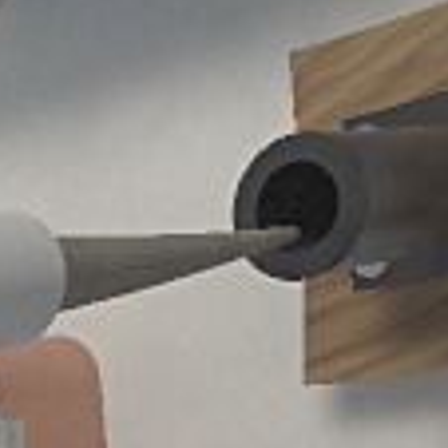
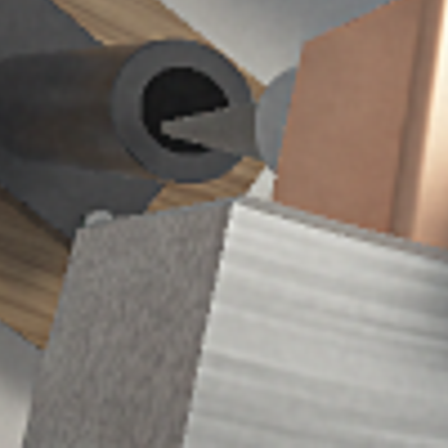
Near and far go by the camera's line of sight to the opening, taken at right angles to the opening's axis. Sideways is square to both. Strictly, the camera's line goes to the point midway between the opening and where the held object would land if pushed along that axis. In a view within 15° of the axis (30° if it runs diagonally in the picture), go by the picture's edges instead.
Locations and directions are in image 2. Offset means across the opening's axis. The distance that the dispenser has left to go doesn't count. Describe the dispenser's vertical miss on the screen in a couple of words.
Too far down
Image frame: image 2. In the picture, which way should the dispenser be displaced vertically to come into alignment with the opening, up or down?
Up
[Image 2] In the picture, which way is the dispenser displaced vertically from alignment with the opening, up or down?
Down
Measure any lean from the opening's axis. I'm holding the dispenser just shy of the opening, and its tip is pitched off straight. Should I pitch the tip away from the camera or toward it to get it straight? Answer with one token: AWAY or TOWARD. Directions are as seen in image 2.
TOWARD
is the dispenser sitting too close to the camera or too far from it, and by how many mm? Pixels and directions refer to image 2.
too close to the camera, 3 mm
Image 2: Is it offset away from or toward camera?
Toward
